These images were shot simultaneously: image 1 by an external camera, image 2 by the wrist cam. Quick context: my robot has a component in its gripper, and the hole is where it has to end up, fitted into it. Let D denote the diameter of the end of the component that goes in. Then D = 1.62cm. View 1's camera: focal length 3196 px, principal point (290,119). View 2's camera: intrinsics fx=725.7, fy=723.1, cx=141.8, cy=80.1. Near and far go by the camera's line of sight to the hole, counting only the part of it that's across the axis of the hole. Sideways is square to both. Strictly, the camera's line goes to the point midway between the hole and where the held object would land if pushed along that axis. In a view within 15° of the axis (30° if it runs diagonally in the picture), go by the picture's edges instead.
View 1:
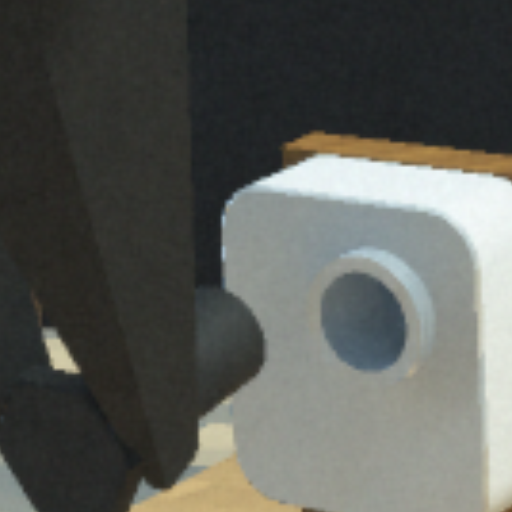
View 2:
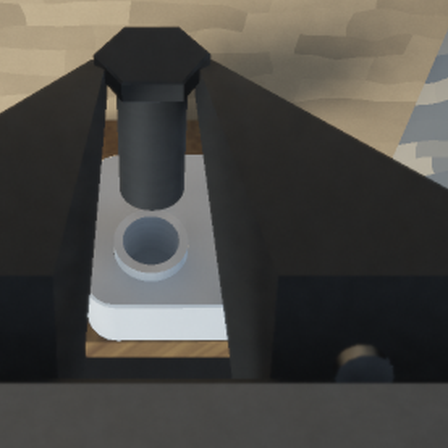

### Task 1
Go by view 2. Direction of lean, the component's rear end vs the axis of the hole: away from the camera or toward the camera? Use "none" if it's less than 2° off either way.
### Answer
Away
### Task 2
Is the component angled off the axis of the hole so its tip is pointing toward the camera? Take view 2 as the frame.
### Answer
Yes
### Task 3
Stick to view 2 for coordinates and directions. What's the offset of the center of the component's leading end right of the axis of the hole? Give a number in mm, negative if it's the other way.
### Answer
0.2
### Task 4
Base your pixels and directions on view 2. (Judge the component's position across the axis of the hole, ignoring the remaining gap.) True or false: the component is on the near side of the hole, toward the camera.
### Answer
True
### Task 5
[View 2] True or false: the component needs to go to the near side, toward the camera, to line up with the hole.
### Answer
False
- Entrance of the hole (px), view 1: (362,322)
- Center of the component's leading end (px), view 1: (221,335)
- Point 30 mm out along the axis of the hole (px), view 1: (257,377)
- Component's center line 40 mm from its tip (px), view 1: (63,453)
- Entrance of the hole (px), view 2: (151,240)
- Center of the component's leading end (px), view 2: (151,187)
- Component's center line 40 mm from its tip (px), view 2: (152,56)
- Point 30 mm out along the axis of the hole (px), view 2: (151,178)
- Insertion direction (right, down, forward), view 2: [0.01, 0.71, 0.70]
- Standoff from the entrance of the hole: 38.4 mm
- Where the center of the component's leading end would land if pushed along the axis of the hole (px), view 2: (151,267)
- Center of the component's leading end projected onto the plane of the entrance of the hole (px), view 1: (359,266)
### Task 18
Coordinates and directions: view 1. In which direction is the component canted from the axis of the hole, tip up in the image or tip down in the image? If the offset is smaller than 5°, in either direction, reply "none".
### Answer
Up
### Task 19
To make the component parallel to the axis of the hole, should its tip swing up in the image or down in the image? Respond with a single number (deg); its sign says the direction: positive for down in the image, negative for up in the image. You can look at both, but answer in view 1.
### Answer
7.2
